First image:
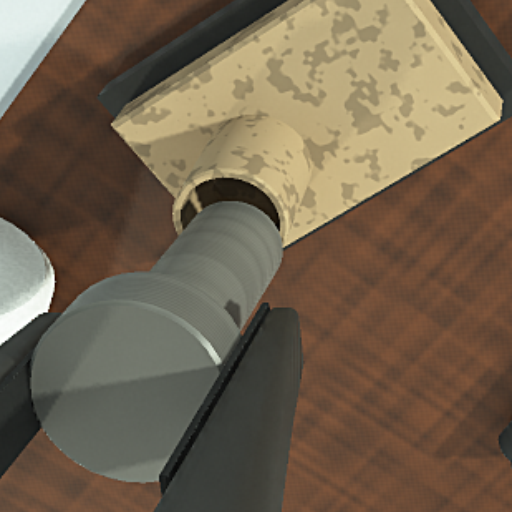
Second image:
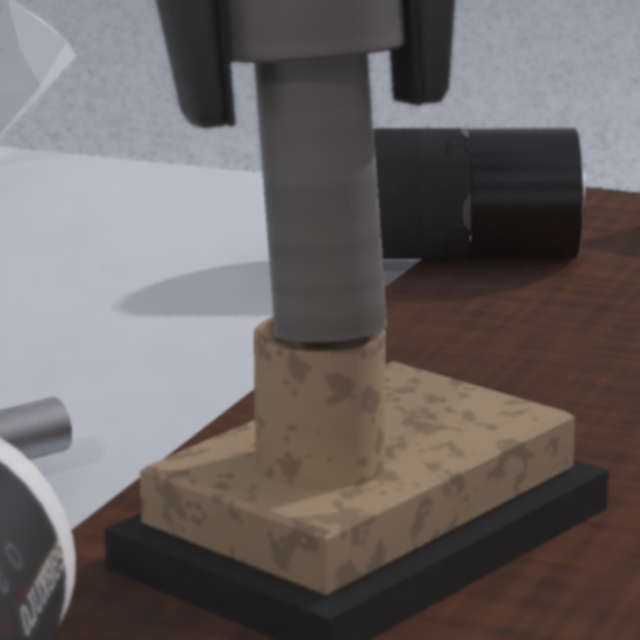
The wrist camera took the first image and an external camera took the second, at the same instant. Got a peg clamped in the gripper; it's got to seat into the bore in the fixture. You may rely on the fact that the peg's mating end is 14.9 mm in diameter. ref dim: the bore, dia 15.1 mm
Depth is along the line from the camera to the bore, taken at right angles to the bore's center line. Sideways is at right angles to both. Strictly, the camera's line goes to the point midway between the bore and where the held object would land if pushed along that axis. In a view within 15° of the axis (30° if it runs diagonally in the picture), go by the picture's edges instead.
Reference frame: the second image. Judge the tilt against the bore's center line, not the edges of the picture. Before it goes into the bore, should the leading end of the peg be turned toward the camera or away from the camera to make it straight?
away
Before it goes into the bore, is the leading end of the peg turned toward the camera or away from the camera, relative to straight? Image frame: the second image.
toward
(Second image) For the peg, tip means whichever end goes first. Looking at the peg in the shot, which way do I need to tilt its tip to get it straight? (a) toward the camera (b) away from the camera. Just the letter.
b
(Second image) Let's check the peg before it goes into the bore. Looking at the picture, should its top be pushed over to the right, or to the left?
Right
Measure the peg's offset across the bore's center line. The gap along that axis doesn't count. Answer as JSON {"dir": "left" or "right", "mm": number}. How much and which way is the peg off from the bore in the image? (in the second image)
{"dir": "right", "mm": 2}
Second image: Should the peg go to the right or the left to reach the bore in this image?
The left
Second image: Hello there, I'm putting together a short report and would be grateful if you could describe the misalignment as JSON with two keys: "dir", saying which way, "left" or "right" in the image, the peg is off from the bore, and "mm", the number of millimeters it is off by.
{"dir": "right", "mm": 2}
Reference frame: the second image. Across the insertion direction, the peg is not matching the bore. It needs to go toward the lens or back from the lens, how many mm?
Back from the lens, 3 mm.
